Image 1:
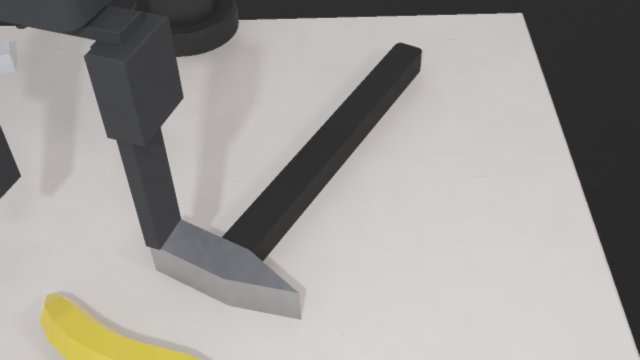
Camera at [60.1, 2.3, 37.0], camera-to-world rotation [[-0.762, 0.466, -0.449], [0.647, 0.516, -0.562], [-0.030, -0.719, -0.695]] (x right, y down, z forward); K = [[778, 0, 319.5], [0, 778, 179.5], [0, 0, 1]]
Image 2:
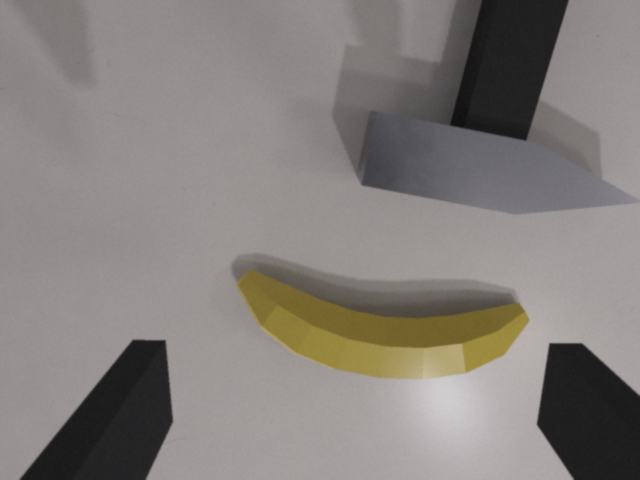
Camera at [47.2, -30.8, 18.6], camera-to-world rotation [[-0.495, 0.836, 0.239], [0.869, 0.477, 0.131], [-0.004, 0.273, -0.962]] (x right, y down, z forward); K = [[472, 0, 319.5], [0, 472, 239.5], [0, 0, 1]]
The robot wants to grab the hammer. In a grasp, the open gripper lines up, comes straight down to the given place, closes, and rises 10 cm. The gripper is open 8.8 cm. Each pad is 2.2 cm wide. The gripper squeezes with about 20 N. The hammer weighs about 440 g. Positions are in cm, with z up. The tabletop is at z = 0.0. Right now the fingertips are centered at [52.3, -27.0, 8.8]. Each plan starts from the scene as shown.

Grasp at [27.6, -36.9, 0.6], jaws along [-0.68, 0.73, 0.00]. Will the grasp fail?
Yes

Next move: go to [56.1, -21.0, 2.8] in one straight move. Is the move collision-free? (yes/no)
yes

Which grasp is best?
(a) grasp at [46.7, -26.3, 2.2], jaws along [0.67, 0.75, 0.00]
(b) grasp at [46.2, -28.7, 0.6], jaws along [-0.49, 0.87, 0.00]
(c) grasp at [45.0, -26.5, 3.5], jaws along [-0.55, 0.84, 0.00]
(a)

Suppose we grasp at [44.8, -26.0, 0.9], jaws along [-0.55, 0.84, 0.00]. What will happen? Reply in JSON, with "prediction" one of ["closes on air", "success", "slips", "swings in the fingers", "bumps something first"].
{"prediction": "success"}

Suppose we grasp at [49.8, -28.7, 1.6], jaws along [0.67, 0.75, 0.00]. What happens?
A finger hits the banana on the way in.

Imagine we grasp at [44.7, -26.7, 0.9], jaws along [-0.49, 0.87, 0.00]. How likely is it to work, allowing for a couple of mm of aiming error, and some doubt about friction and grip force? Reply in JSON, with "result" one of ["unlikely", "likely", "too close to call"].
{"result": "too close to call"}
